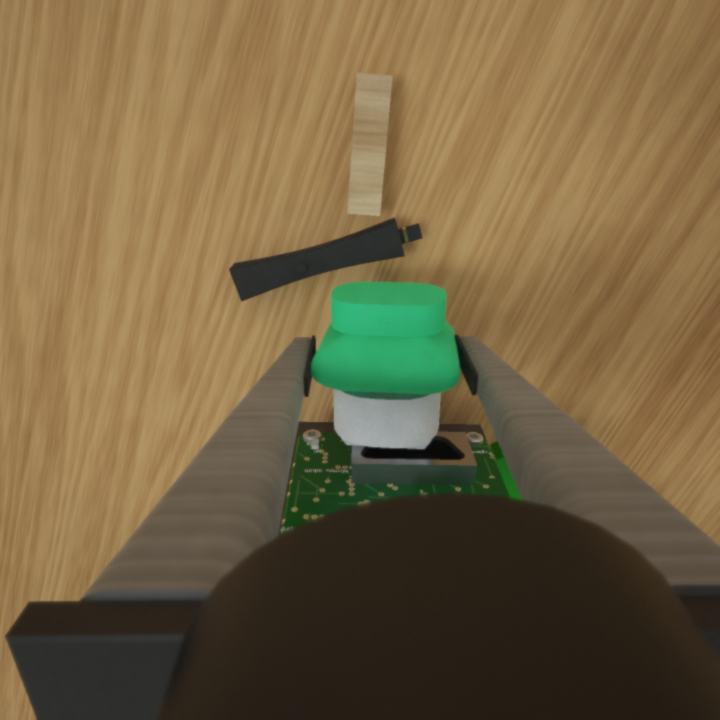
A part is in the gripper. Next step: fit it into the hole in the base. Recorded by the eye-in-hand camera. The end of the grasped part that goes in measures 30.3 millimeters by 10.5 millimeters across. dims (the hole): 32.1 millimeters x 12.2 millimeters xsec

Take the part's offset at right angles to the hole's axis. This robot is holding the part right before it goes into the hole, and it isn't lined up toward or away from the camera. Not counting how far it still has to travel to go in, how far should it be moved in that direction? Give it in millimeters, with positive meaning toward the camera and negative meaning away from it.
+2.6 mm
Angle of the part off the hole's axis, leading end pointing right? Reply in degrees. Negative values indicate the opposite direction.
1.6
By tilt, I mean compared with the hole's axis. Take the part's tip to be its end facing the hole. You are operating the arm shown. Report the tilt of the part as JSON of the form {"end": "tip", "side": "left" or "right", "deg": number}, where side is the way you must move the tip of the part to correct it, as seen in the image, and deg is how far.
{"end": "tip", "side": "left", "deg": 1.6}
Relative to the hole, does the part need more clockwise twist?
No.
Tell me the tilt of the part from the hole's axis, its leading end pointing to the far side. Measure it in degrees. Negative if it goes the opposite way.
-0.5
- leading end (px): (385, 439)
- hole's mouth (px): (411, 447)
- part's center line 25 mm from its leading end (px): (387, 372)
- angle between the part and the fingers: 90.0 deg
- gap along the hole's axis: 0.0005 m
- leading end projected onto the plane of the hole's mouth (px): (385, 440)
